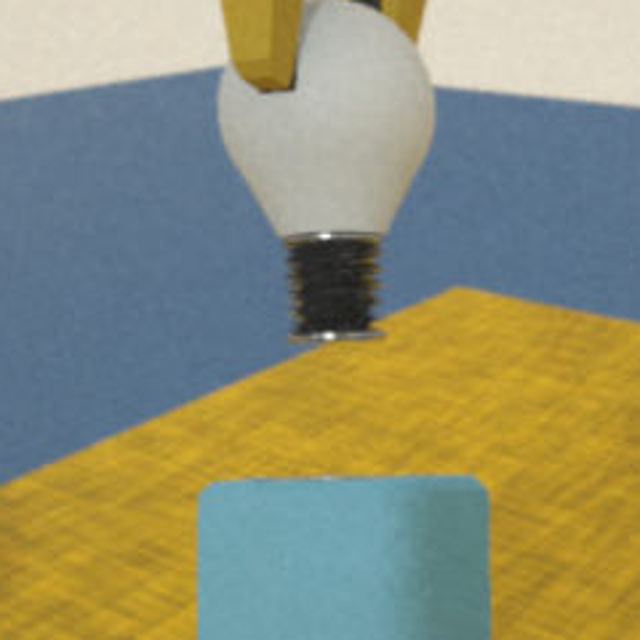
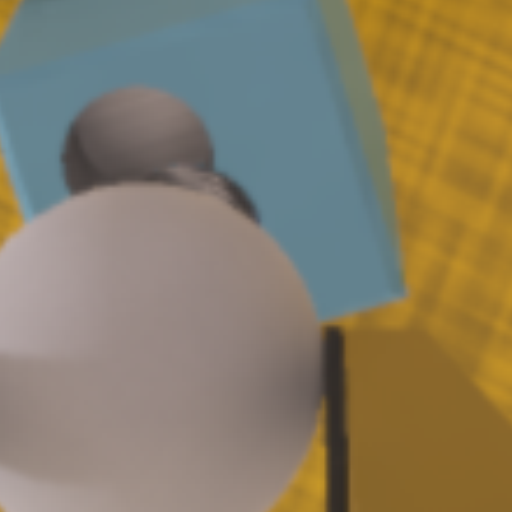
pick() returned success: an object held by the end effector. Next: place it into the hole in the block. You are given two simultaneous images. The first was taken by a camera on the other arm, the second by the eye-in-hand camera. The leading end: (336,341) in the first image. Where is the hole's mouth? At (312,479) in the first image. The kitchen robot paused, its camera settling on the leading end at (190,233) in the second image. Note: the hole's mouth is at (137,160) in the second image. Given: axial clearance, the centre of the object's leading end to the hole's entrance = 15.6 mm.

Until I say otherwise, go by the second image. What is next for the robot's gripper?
Tilt the object's back end 4° right, pivoting on its leading end. Shift the object 0.5 cm left. Then push it straight in.

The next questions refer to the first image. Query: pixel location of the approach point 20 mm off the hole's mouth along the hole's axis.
(311,298)

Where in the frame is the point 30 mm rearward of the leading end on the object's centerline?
(326,80)

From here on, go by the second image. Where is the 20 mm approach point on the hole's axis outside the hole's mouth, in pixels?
(119,243)

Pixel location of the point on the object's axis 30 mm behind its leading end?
(132,391)

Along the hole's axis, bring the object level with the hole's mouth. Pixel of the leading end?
(198,169)

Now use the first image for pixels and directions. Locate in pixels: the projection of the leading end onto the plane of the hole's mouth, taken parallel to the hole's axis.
(337,478)

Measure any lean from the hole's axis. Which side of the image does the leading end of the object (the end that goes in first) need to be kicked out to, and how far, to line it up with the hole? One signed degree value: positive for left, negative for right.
2°
